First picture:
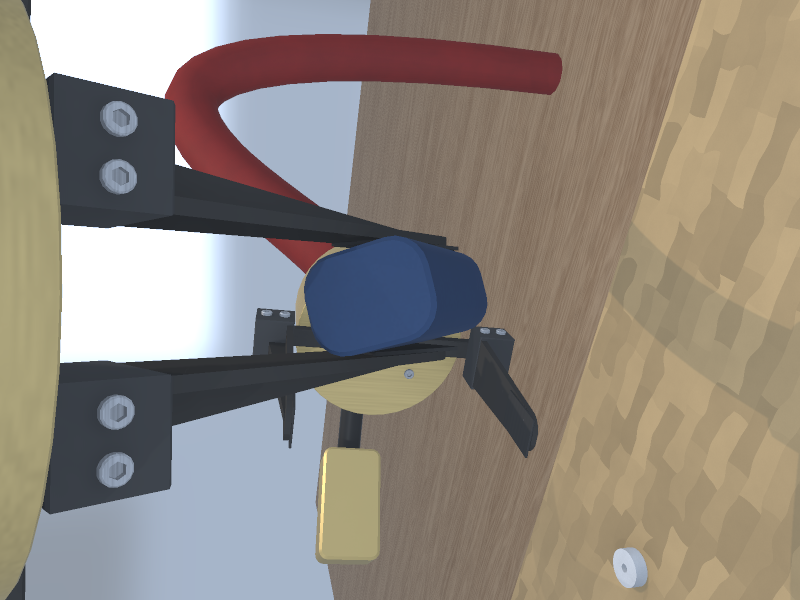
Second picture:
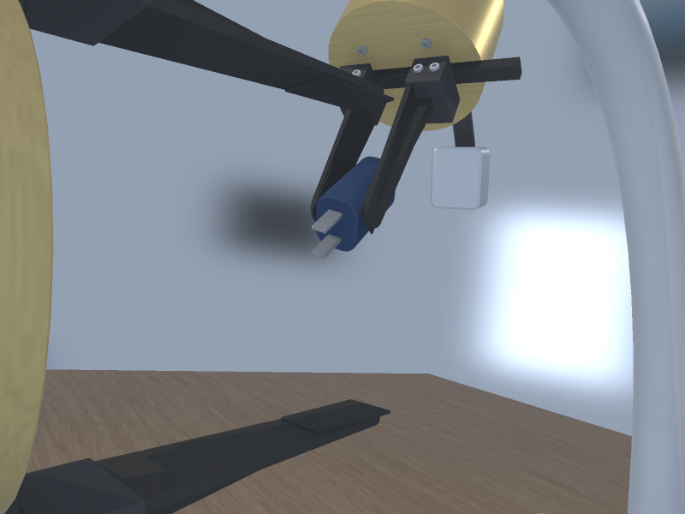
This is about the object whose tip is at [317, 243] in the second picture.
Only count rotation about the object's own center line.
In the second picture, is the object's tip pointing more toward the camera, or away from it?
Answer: Toward

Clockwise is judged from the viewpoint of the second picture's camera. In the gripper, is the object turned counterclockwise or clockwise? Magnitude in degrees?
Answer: Clockwise, 15 degrees

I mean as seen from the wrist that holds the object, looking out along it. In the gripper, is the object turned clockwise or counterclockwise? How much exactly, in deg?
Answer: Counterclockwise, 15 degrees

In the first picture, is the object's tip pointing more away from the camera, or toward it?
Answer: Away
